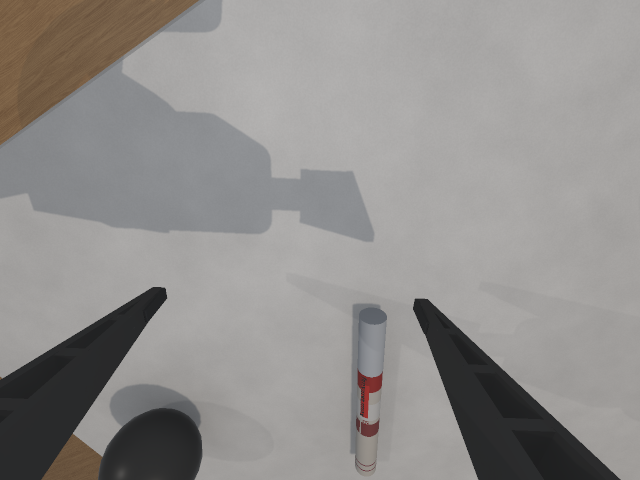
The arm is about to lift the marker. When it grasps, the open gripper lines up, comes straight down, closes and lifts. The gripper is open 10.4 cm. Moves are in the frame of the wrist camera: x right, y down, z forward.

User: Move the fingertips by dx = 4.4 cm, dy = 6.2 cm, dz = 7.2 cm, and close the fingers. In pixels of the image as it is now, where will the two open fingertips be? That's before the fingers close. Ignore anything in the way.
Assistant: [288, 369] and [447, 375]

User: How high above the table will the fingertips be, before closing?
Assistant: 0.6 cm

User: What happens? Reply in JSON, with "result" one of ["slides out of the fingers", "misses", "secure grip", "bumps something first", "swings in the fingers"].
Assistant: {"result": "secure grip"}

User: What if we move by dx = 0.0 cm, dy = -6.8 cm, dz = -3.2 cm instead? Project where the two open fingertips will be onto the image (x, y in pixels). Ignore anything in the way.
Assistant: [117, 94] and [443, 110]

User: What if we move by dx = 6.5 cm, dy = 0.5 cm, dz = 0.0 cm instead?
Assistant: [320, 305] and [566, 315]
